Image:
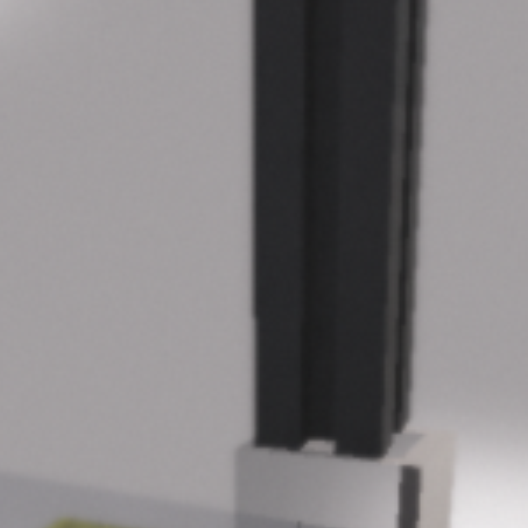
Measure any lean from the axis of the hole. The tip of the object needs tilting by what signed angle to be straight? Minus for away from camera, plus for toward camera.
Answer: +8°
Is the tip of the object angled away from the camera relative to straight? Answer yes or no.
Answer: yes
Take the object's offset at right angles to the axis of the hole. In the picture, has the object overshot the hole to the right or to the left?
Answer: It has overshot to the left.
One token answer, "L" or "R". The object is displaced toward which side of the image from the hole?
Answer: L
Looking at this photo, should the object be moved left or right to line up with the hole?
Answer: It should be moved right.
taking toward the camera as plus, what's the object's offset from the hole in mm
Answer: +4 mm
